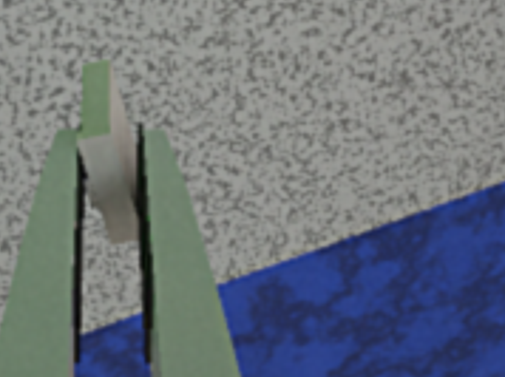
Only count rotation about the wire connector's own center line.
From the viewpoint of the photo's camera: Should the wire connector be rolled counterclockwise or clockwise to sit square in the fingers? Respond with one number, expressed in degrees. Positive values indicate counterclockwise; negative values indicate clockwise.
-14

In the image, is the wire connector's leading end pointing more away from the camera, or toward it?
Away
